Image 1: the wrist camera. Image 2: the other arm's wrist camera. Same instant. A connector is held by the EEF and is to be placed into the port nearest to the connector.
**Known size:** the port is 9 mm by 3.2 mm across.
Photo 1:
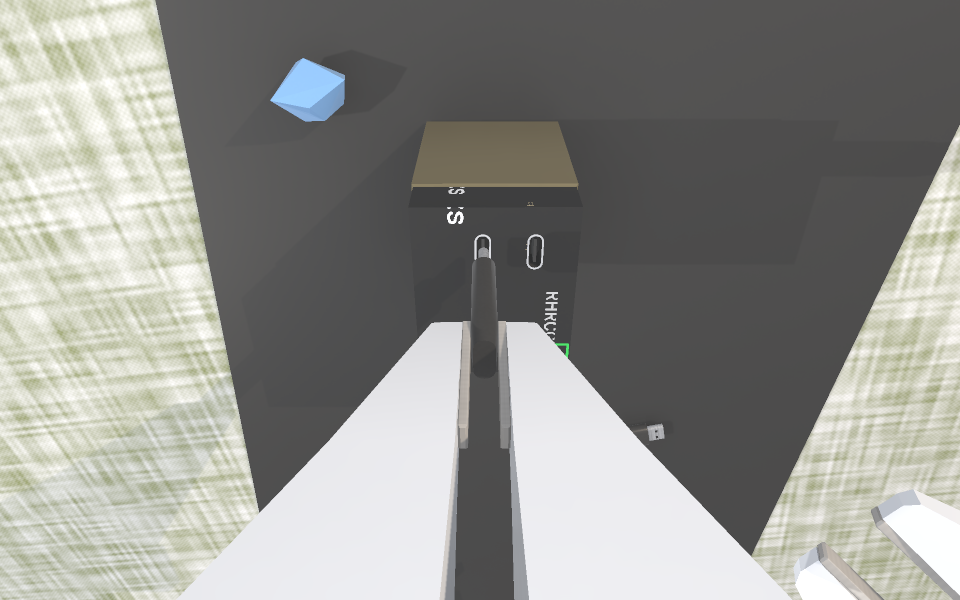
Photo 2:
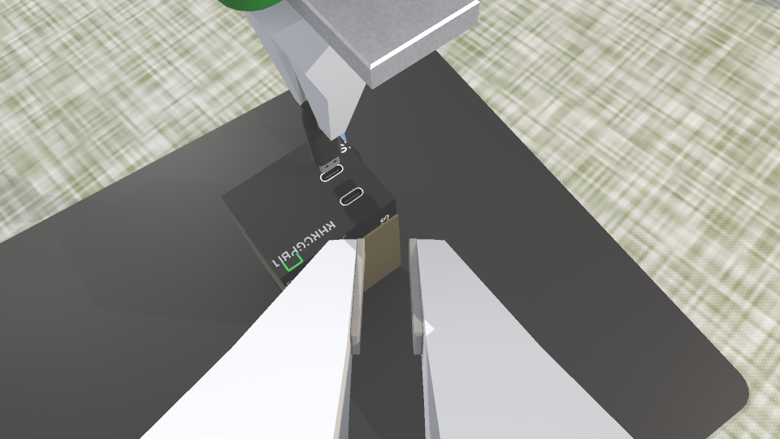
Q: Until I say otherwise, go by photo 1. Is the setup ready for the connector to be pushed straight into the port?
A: Yes. It's lined up and straight, so slide it straight in.
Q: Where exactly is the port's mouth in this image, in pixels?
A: (482, 252)
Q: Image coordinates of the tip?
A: (483, 262)
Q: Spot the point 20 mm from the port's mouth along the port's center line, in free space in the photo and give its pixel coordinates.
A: (482, 295)
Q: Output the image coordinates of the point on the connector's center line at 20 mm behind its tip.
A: (484, 307)
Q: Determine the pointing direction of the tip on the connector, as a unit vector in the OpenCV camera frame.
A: [-0.01, -0.55, 0.84]
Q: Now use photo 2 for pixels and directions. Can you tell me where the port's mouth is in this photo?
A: (331, 172)
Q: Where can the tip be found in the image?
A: (330, 166)
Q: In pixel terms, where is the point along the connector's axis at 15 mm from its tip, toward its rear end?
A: (324, 143)
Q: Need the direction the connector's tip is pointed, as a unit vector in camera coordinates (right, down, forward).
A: [0.04, 0.44, 0.90]
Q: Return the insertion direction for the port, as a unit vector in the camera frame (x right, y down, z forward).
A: [0.04, 0.44, 0.90]
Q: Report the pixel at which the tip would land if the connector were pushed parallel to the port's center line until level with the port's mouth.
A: (331, 173)
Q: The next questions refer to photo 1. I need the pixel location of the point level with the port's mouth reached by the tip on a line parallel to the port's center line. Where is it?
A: (483, 252)
